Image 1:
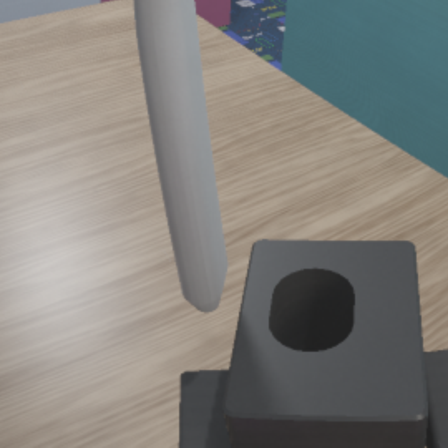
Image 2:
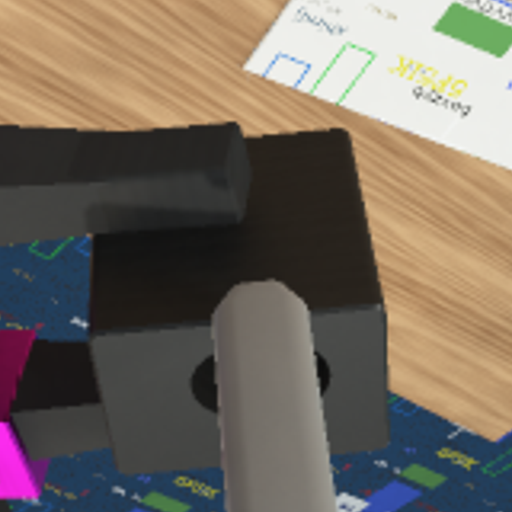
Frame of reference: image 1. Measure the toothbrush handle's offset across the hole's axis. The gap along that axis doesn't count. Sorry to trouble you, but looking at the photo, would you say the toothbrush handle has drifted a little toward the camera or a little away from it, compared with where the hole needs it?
away
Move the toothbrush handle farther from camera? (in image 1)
No
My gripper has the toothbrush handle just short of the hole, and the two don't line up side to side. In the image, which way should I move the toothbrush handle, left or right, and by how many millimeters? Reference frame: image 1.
Right, 15 mm
